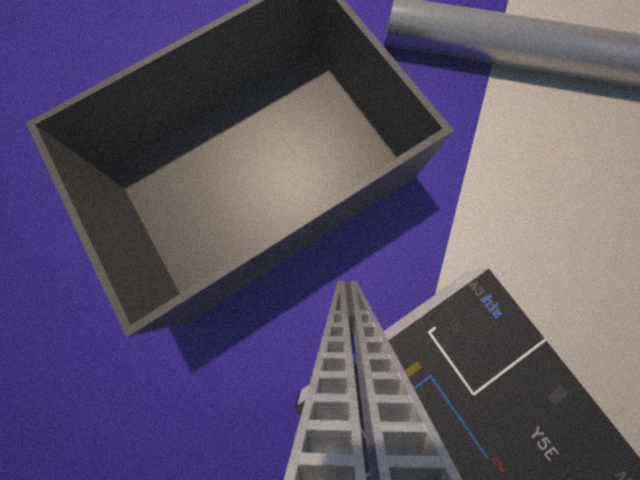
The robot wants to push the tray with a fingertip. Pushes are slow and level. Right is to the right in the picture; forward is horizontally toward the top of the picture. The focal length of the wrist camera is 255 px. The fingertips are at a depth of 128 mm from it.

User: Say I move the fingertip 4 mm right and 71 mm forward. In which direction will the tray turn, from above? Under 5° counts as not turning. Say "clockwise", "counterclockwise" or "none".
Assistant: counterclockwise

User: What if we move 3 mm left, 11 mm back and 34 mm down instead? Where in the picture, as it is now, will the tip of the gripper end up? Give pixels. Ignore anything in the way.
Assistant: (338, 306)

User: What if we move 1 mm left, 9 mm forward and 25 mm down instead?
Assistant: (341, 273)
